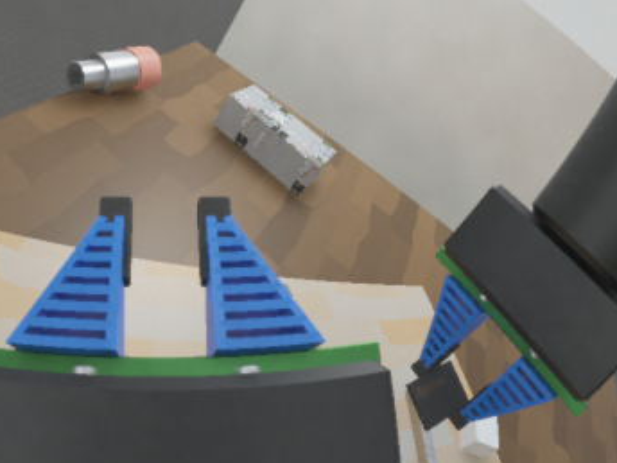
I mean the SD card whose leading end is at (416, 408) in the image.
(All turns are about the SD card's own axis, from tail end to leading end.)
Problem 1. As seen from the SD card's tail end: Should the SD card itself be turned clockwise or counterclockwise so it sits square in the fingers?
clockwise
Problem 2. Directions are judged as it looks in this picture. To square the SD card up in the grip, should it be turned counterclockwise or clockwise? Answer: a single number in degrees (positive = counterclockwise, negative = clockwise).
16.4
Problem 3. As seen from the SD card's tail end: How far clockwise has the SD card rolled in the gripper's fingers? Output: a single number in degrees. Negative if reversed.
-16.4
